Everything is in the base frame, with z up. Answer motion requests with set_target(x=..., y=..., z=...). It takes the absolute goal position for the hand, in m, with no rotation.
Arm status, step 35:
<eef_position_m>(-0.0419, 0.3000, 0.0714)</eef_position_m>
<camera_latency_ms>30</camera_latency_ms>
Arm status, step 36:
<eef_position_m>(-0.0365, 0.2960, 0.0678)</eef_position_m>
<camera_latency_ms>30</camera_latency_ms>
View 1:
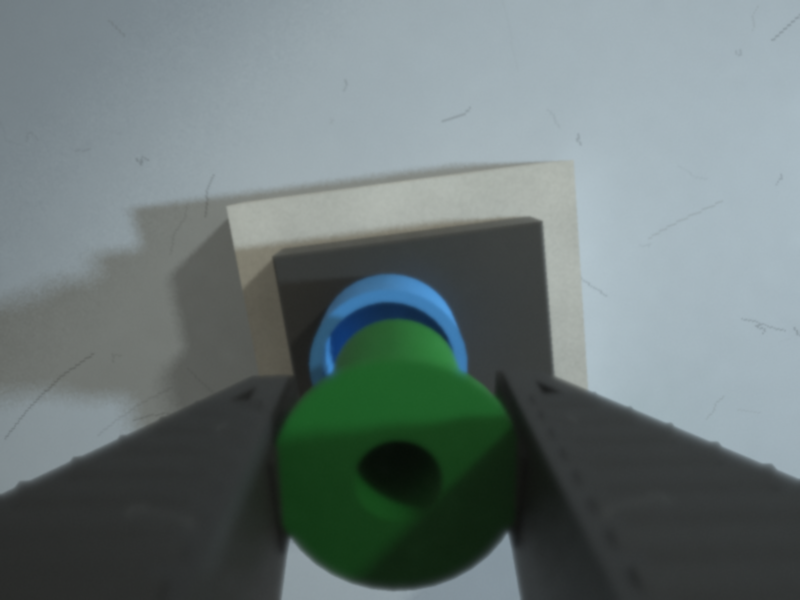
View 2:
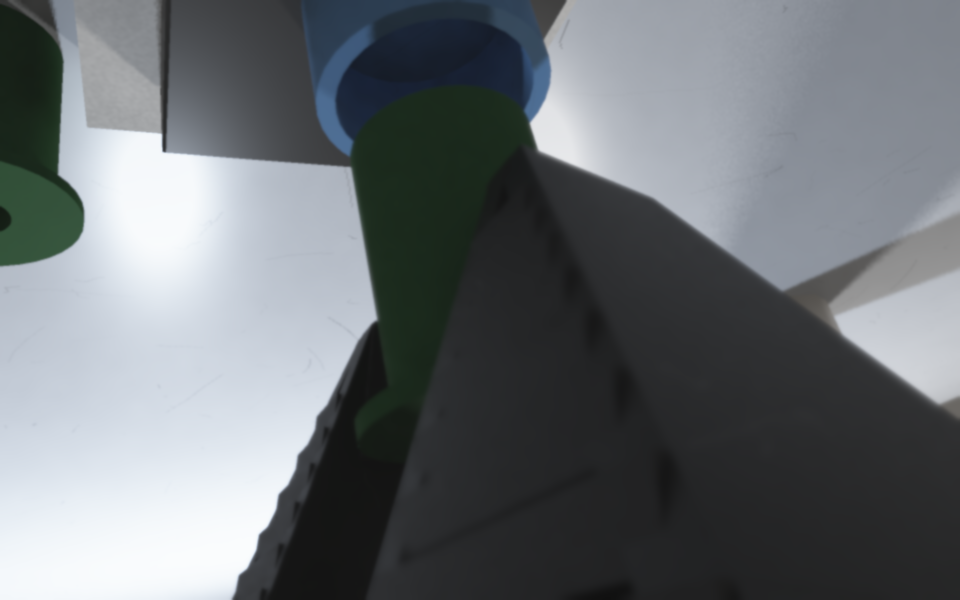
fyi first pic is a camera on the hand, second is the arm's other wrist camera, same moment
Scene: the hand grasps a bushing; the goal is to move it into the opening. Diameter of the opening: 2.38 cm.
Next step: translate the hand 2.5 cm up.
set_target(x=-0.0365, y=0.2960, z=0.0928)
